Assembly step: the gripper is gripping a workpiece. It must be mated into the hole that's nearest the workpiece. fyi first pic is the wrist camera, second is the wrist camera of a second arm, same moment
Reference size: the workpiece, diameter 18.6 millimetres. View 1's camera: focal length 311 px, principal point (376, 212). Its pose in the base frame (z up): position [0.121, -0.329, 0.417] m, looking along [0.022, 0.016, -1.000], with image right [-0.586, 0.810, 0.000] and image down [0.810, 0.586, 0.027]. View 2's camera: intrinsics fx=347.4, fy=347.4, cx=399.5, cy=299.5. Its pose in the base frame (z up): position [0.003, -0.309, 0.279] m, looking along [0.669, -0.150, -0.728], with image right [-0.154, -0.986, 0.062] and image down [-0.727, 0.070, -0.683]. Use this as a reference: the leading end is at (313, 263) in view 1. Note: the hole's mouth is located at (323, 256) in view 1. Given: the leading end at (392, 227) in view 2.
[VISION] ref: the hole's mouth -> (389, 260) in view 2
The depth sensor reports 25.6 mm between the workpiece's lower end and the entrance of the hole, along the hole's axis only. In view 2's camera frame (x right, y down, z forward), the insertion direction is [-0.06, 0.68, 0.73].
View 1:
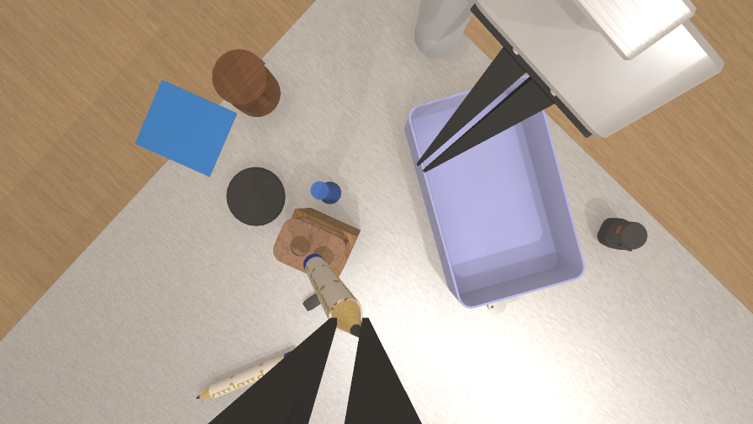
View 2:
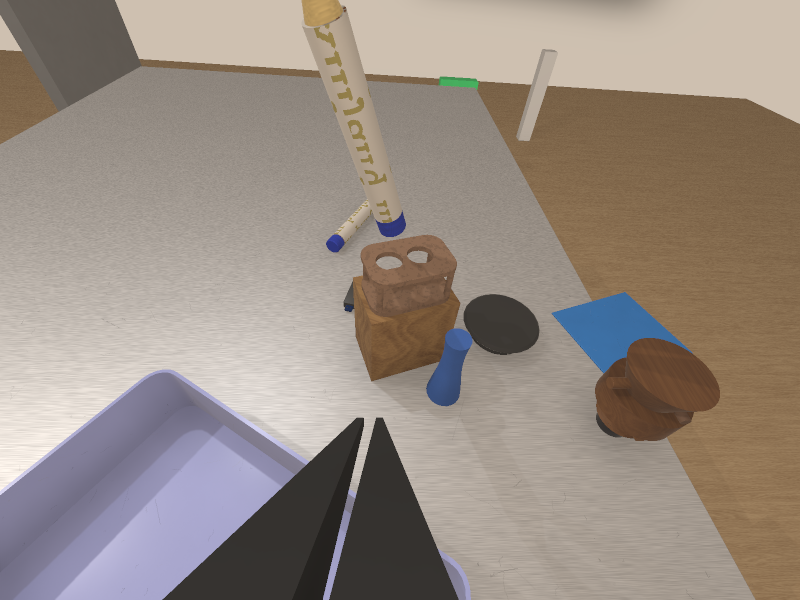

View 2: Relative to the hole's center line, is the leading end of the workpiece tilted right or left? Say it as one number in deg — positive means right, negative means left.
15
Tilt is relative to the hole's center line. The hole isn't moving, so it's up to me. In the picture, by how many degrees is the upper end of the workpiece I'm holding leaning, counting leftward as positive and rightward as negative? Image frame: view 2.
15°
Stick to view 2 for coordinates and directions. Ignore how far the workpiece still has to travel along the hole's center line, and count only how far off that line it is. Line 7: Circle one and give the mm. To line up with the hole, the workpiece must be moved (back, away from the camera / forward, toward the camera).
Forward, toward the camera, 4.4 mm
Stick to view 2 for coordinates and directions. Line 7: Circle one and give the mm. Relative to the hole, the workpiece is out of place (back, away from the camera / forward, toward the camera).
Back, away from the camera, 4.4 mm
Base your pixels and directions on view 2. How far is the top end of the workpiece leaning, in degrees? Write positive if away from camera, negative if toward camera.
-12°
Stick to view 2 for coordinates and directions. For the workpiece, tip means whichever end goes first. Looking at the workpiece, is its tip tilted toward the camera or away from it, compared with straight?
away
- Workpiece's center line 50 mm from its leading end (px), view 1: (323, 278)
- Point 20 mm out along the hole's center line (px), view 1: (319, 260)
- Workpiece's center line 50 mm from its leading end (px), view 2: (373, 166)
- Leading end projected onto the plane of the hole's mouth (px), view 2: (391, 256)
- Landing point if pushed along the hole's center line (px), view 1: (319, 258)
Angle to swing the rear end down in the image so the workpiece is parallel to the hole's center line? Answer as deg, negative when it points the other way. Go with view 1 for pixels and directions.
-2
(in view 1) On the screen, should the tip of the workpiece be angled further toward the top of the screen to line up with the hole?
No
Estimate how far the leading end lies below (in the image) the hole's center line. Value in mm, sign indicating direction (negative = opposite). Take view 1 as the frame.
2.2
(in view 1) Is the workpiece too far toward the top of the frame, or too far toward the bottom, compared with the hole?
Too far toward the bottom
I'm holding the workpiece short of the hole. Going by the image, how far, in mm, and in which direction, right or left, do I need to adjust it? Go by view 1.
4.0 mm, right
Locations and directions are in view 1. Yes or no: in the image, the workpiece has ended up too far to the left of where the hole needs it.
Yes
